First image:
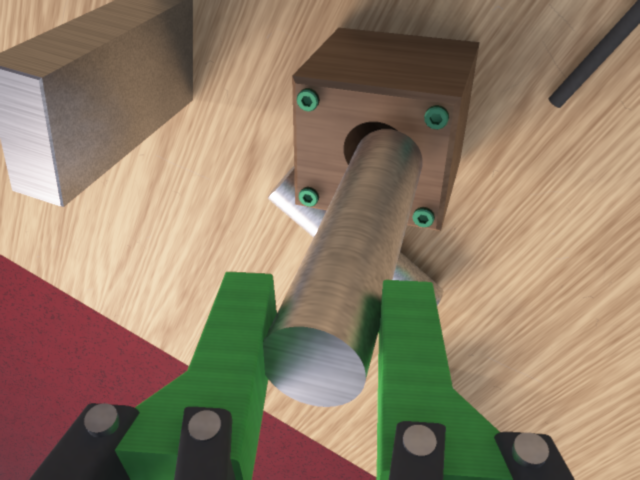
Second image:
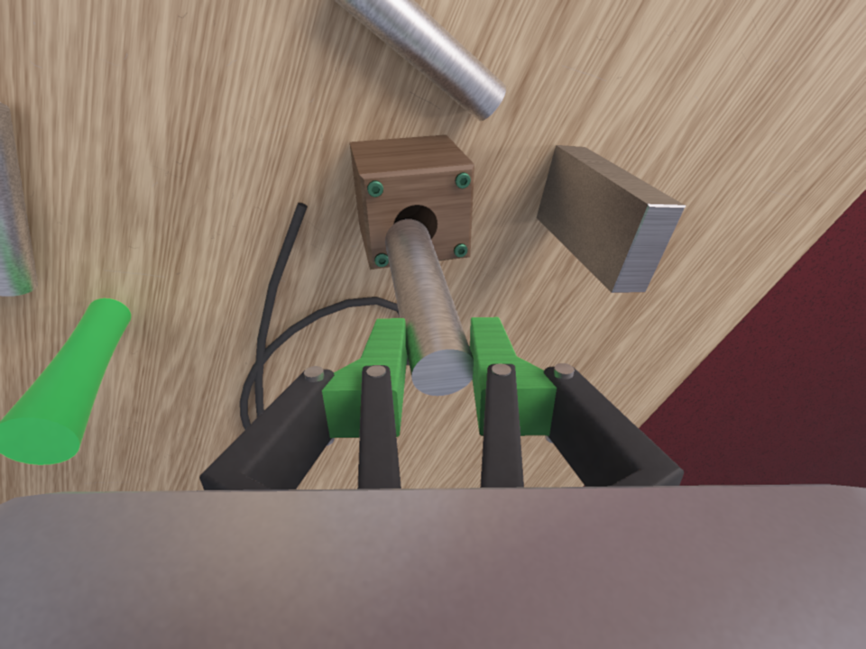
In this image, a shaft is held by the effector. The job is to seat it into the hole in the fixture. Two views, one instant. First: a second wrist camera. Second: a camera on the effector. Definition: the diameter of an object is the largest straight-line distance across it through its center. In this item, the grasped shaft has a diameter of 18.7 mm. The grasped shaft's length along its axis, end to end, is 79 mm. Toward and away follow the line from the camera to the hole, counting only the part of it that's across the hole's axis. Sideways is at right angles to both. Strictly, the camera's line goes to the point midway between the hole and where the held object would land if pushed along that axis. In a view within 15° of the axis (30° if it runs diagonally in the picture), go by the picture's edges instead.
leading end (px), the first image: (388, 161)
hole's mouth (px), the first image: (376, 153)
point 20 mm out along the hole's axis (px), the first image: (358, 187)
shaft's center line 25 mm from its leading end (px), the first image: (371, 207)
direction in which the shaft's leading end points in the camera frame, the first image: [0.26, -0.55, 0.80]
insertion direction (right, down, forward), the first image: [0.31, -0.57, 0.76]
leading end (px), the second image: (407, 240)
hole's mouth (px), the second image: (415, 226)
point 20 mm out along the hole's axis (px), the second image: (425, 247)
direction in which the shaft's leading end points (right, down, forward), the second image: [-0.18, -0.63, 0.76]
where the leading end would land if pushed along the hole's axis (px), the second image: (404, 232)
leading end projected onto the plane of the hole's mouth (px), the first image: (394, 149)
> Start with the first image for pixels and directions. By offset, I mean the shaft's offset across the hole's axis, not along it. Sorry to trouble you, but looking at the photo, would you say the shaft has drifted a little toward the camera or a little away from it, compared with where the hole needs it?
toward
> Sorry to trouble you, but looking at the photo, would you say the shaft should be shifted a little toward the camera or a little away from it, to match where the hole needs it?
away
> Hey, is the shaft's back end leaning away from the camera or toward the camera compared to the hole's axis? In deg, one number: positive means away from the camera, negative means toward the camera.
-2.9
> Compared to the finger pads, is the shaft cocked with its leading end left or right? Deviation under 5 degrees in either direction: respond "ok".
right
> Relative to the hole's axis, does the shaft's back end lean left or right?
right
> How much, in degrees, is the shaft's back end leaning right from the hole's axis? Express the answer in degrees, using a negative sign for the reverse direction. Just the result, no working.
2.3
